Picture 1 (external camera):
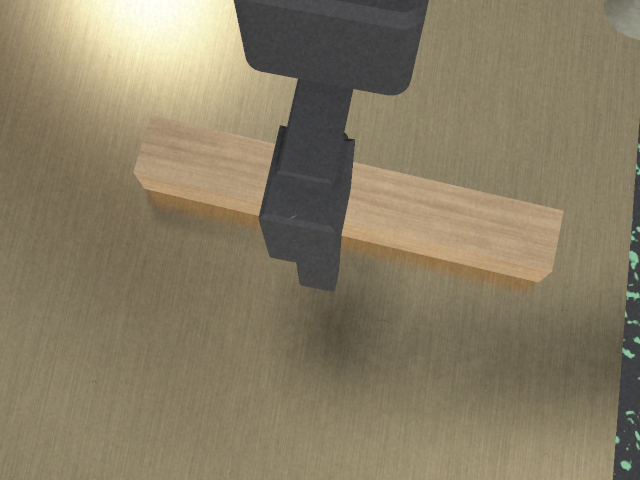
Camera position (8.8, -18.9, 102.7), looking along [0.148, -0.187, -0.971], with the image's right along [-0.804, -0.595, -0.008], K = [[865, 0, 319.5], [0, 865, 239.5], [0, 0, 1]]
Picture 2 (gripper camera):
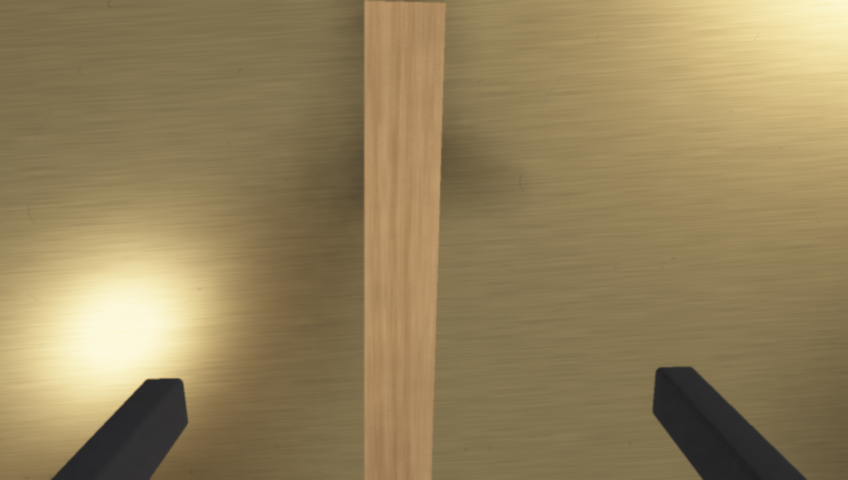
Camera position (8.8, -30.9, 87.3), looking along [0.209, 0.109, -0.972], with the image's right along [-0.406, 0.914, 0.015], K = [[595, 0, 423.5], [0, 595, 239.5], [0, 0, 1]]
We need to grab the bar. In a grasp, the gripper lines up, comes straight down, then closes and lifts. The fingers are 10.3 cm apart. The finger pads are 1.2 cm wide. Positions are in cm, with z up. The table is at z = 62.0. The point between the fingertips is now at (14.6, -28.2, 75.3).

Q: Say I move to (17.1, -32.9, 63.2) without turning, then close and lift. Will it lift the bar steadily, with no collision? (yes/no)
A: no
